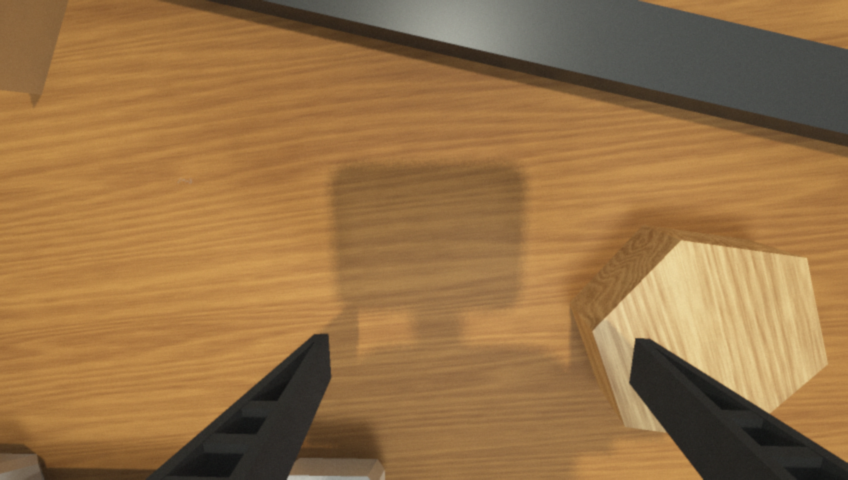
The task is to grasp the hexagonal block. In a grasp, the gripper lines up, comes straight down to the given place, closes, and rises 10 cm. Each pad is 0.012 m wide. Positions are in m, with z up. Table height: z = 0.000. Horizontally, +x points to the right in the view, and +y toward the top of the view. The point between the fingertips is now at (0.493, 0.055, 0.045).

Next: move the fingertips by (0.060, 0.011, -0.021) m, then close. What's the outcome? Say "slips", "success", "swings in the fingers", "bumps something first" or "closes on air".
closes on air

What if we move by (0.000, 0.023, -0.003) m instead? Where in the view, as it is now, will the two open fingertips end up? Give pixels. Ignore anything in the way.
(328, 258) and (637, 260)

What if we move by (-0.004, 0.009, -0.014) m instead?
(326, 298) and (593, 301)

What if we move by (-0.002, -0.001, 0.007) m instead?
(311, 377) and (637, 383)
